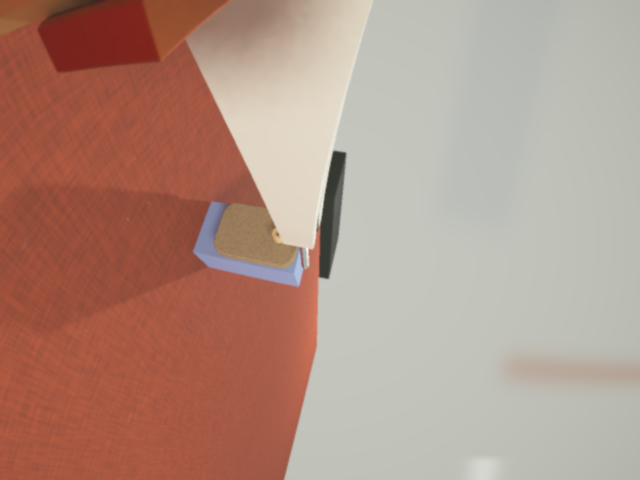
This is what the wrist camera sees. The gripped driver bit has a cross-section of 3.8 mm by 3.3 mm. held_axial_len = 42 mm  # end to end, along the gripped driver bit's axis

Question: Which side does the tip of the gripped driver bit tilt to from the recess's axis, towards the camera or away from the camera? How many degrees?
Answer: Towards, 8 deg
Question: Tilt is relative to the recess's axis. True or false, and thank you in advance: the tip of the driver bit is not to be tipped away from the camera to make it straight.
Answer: False
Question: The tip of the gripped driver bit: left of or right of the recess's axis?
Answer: Right
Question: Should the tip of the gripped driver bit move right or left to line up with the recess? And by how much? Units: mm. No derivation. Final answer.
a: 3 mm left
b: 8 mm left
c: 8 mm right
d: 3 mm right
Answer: b
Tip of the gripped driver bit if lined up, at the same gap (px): (277, 230)
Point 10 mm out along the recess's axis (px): (275, 224)
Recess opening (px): (278, 232)
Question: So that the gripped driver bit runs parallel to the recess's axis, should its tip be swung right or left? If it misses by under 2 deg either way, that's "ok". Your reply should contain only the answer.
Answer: Right
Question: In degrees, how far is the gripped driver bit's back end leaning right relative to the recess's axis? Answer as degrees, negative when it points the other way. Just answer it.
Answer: 4
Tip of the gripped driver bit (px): (305, 266)
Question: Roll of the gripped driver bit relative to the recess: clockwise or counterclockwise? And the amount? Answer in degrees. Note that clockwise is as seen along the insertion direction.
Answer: Can't tell exactly from this view: probably between 27 deg clockwise and 10 deg counterclockwise. A closer look or another angle would help.
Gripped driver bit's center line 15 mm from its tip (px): (303, 251)
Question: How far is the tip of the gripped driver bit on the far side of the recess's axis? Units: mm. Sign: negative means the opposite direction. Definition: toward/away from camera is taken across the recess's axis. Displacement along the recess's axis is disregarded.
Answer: -23
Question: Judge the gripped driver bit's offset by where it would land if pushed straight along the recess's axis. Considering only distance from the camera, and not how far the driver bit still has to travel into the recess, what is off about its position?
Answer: It is too close to the camera
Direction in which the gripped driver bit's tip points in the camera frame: [0.00, 0.52, 0.86]
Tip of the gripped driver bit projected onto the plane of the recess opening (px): (305, 267)
